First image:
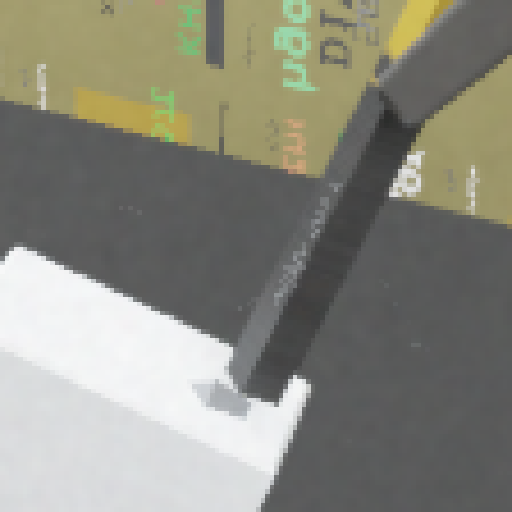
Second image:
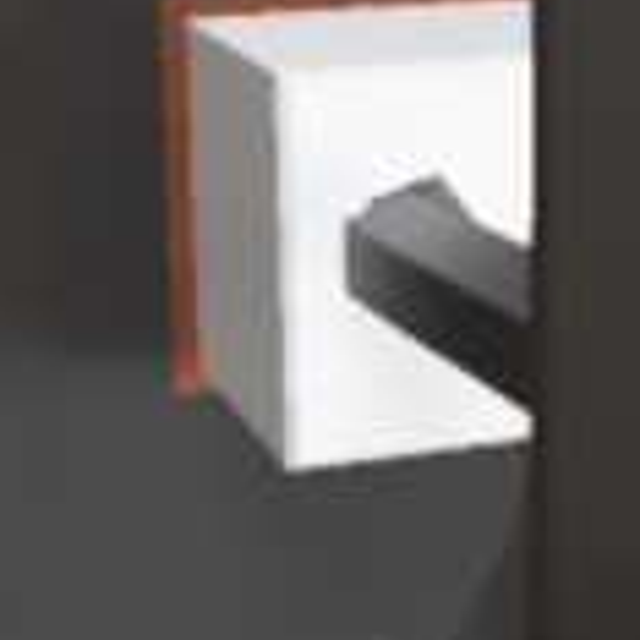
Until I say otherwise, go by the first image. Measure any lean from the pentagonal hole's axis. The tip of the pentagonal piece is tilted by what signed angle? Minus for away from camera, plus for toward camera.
-4°

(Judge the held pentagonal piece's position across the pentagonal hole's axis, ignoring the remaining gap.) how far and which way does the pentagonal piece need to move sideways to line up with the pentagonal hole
4.2 mm left

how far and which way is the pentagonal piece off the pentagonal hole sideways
4.2 mm right

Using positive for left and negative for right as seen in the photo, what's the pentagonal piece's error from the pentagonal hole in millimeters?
-4.2 mm
